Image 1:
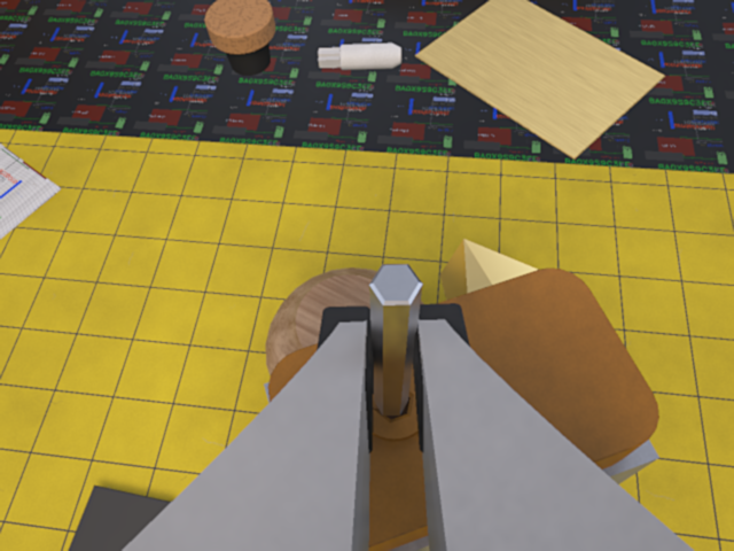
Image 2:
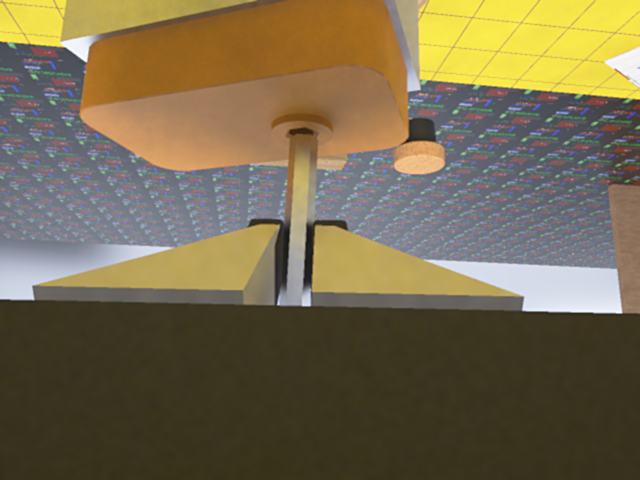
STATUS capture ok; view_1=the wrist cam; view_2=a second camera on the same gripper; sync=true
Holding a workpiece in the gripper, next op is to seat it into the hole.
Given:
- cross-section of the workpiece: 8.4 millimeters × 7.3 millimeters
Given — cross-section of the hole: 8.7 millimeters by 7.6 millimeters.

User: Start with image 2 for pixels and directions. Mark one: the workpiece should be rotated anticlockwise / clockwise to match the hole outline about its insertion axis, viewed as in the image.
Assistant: anticlockwise
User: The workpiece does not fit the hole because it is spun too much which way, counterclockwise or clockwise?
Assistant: clockwise
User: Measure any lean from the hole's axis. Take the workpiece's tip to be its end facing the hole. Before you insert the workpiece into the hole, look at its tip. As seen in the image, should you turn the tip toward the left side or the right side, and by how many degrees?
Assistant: The left side, 2 degrees
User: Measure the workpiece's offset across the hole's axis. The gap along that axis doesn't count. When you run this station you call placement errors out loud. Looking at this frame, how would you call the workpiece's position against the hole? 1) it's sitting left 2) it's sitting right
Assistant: 2
